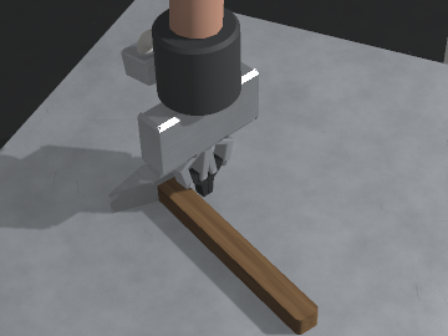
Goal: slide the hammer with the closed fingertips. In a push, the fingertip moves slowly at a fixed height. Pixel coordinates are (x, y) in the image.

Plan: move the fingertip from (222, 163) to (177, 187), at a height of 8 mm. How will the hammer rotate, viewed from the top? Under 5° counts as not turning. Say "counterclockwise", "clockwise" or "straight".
straight

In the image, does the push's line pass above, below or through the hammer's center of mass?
Through it

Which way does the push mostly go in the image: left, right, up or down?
left
